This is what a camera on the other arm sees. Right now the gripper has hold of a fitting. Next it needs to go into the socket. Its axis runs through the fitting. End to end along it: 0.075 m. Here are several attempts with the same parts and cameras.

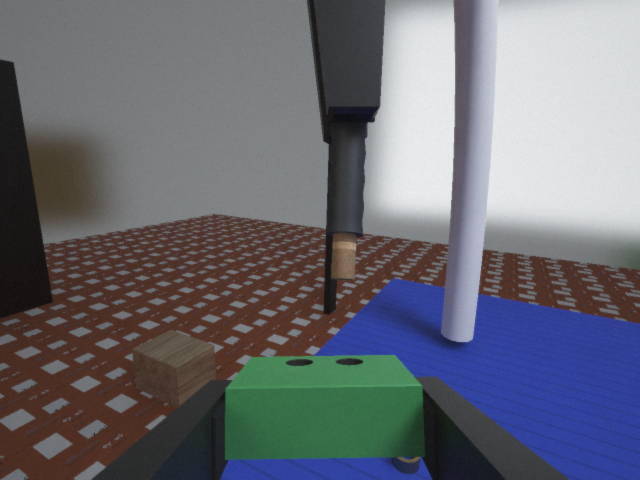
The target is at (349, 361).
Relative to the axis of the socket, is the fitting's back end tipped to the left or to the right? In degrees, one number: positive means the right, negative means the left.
+4
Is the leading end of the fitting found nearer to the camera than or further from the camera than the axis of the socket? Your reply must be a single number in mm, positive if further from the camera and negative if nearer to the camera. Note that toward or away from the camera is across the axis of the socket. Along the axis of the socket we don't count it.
0
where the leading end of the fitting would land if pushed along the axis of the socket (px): (344, 361)
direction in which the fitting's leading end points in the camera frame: [-0.05, 0.99, -0.16]
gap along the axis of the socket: 26 mm

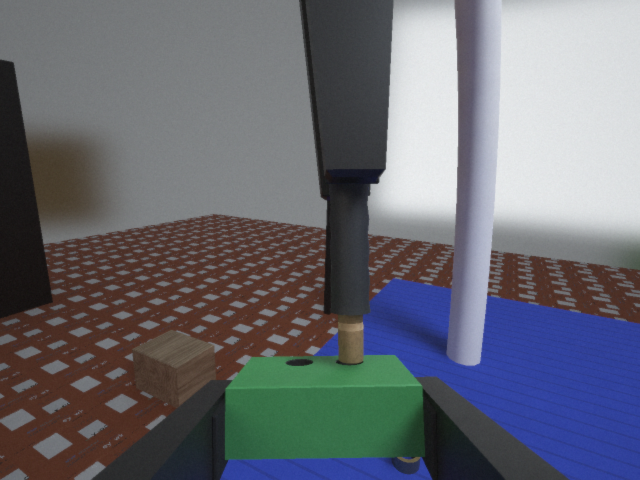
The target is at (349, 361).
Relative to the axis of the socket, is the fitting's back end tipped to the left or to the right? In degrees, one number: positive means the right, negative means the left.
+1
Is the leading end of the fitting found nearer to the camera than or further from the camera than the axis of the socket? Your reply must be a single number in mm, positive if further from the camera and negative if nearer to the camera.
-4
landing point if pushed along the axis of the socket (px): (351, 364)
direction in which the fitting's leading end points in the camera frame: [0.01, 1.00, -0.03]
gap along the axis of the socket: 2 mm

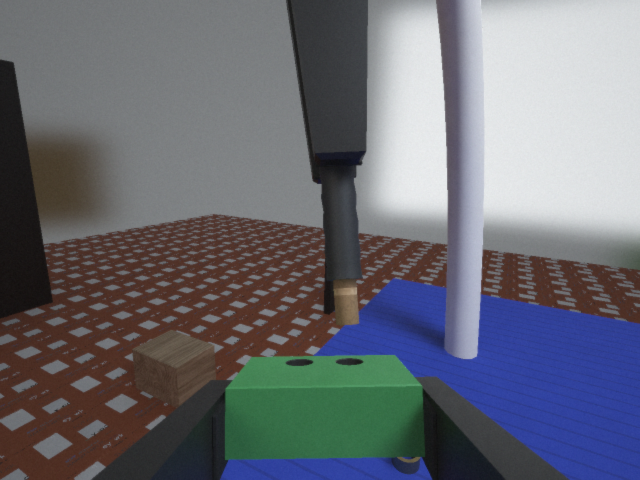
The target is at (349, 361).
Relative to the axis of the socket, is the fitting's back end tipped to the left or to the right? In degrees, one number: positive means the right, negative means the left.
-3
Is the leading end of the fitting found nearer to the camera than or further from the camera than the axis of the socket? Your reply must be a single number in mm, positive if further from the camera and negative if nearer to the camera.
+3
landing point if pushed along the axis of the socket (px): (348, 358)
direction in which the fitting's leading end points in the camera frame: [0.06, 0.99, -0.14]
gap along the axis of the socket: 11 mm

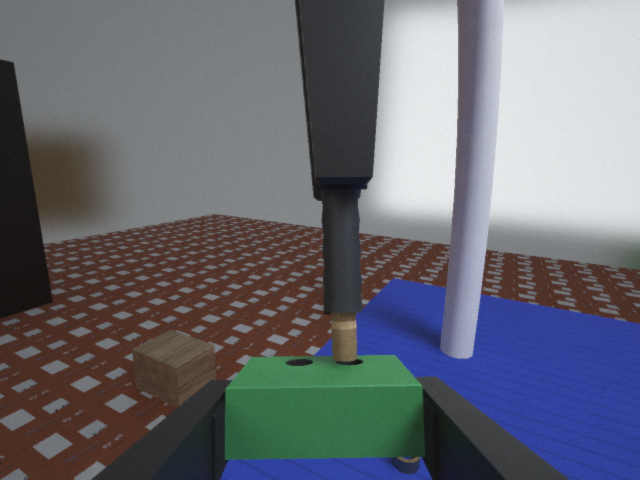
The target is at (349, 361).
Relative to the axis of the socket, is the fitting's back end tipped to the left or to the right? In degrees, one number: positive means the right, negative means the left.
0
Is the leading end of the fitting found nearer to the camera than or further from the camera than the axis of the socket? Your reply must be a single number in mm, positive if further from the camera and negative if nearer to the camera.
-3
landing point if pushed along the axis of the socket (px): (345, 364)
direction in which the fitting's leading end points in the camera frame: [0.03, 1.00, -0.09]
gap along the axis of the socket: 2 mm

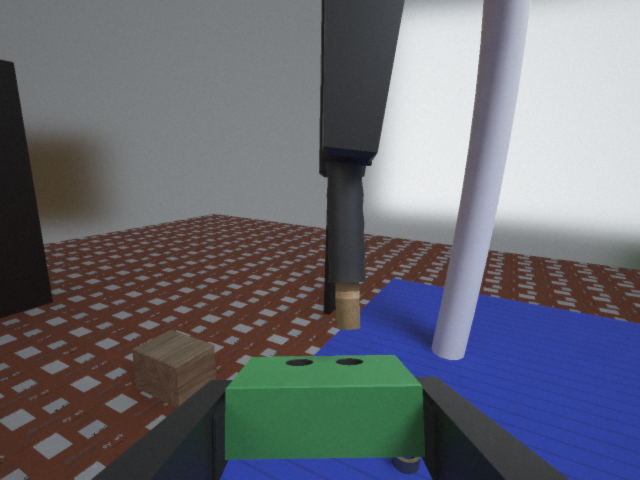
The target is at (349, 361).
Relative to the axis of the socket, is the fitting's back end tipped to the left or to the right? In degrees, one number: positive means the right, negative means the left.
0
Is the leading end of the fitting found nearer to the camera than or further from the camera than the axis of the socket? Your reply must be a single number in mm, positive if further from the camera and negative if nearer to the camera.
0
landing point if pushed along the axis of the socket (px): (349, 361)
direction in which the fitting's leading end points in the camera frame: [0.02, 1.00, -0.08]
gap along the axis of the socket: 11 mm

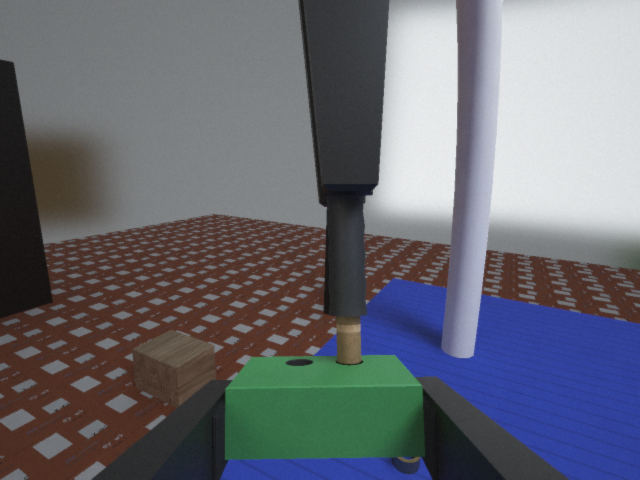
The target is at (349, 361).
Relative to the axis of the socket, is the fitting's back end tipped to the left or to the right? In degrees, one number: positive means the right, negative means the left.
0
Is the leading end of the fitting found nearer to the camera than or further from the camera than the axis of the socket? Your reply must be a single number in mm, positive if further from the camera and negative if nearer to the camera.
0
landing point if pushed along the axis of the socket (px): (349, 361)
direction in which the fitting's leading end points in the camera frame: [0.02, 1.00, -0.08]
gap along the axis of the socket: 0 mm

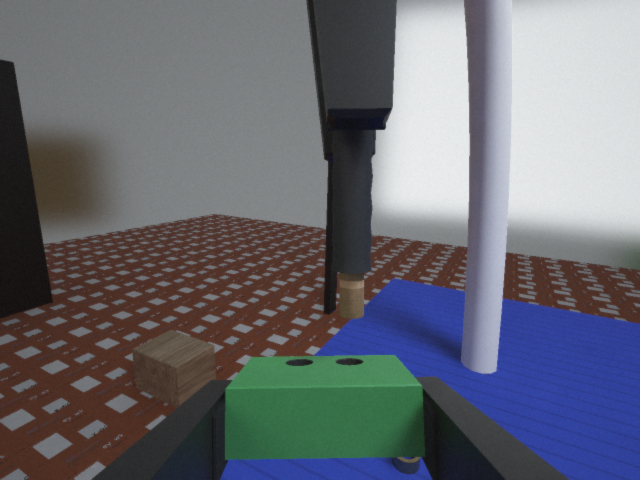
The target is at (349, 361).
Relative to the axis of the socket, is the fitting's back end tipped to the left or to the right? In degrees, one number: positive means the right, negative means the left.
+2
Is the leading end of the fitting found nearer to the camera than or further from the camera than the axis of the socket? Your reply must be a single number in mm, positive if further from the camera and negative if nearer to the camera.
-2
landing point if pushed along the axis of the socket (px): (352, 362)
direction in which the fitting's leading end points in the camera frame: [0.00, 0.99, 0.12]
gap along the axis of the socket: 15 mm

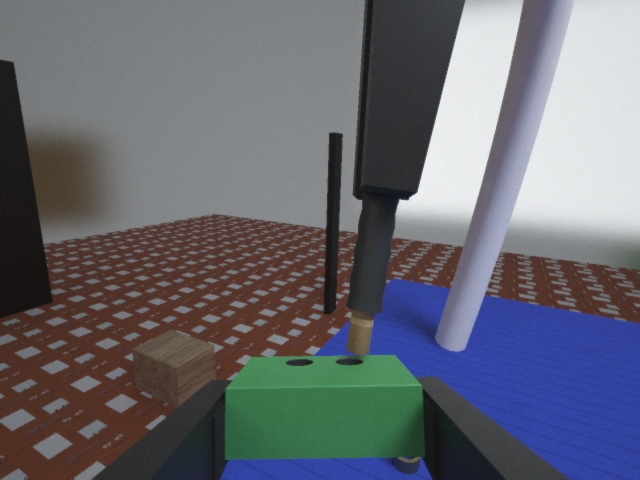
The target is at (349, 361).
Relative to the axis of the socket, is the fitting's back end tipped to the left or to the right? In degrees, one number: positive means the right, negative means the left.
+10
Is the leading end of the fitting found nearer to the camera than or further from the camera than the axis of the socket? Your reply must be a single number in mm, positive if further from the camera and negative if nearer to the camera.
+8
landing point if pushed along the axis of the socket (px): (357, 356)
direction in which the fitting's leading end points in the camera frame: [-0.15, 0.99, 0.02]
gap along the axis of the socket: 2 mm
